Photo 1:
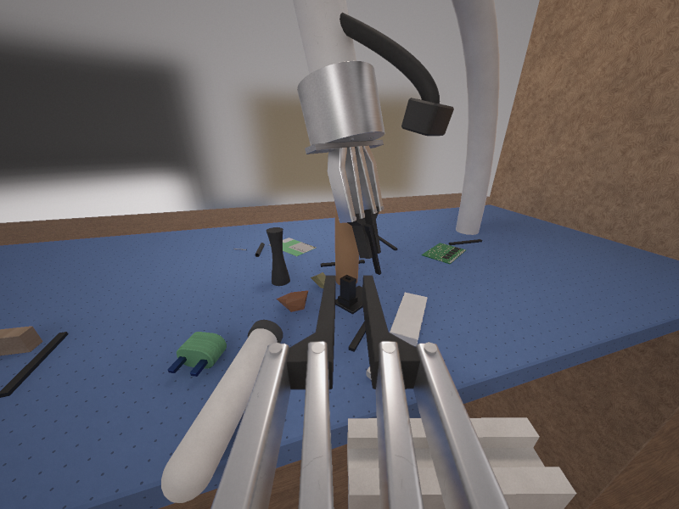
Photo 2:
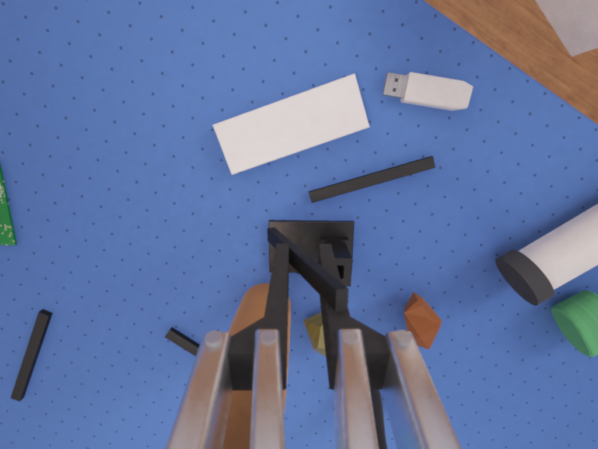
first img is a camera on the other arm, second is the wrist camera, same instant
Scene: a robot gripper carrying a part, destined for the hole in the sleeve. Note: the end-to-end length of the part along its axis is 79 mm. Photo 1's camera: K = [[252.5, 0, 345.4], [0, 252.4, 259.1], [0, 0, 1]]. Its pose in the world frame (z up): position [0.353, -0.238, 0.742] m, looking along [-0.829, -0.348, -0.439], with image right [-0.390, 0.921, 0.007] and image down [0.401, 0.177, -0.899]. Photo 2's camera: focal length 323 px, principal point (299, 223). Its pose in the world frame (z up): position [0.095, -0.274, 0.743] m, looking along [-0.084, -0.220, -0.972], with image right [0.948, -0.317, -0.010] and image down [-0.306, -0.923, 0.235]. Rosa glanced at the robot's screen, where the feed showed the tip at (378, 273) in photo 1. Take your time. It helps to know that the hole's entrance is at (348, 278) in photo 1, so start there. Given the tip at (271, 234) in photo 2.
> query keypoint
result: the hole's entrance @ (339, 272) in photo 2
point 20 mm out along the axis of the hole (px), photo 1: (348, 264)
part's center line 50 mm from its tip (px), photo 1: (372, 244)
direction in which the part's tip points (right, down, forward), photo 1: [0.24, 0.72, 0.65]
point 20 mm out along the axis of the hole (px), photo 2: (343, 288)
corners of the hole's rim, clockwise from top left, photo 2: (335, 265), (344, 265), (343, 279), (334, 279)
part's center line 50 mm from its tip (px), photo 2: (306, 267)
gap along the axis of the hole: 0.9 mm
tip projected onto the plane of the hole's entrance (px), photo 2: (271, 233)
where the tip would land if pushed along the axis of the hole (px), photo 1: (378, 273)

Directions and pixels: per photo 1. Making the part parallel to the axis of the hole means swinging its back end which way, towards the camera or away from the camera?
away

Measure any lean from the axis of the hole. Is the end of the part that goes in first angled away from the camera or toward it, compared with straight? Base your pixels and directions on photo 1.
away

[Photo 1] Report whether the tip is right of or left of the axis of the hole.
right

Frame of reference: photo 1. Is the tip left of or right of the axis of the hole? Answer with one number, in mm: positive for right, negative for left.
39.3

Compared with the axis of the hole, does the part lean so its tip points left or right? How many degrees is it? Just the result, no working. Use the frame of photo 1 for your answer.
right, 13°

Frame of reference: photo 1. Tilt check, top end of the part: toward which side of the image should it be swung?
Right

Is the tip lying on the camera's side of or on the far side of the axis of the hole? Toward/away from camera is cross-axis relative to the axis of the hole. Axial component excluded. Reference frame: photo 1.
far side

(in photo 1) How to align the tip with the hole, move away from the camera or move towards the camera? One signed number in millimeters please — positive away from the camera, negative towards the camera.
-16.5
